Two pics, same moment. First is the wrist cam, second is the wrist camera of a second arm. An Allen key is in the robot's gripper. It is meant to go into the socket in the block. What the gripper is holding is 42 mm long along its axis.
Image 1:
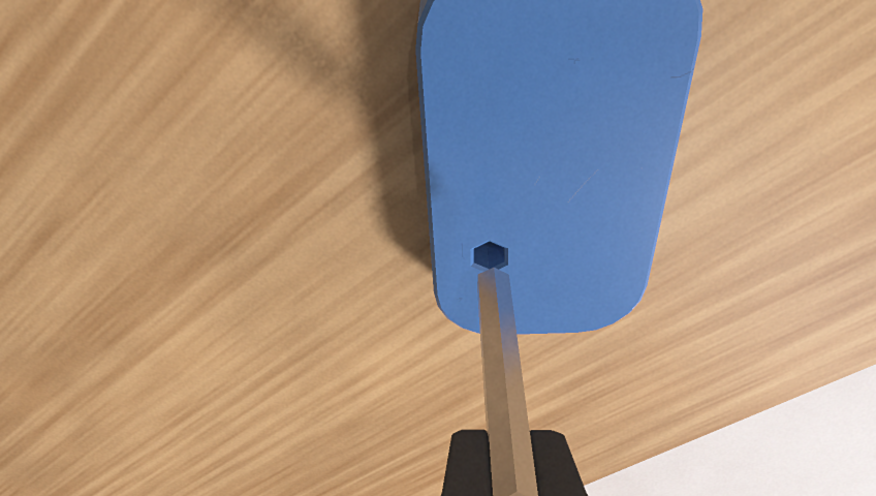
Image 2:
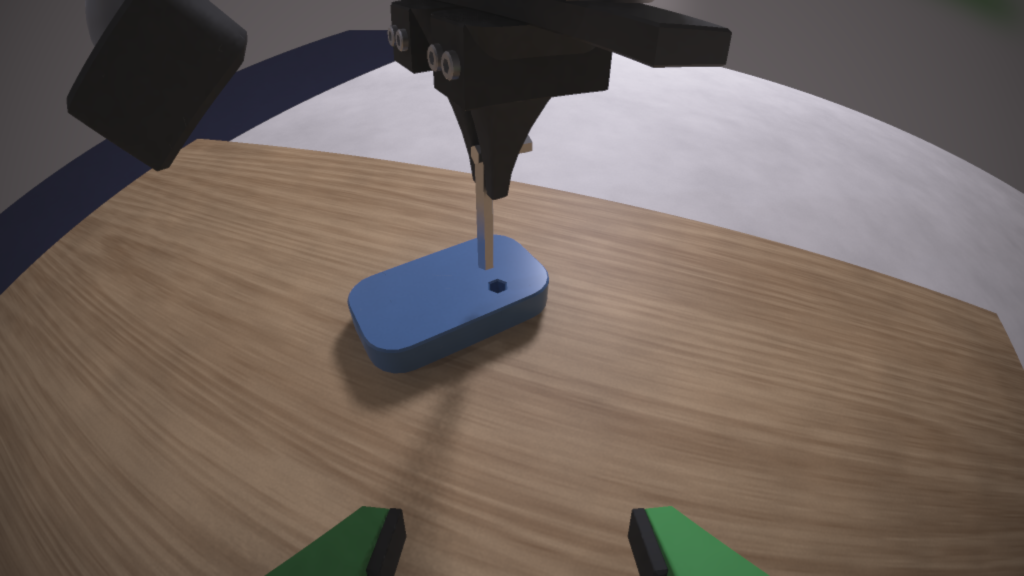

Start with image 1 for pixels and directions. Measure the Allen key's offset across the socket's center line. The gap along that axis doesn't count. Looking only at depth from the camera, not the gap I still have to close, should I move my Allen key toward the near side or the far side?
Toward the far side.
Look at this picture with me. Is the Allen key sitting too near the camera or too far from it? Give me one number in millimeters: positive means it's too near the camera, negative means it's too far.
+4 mm
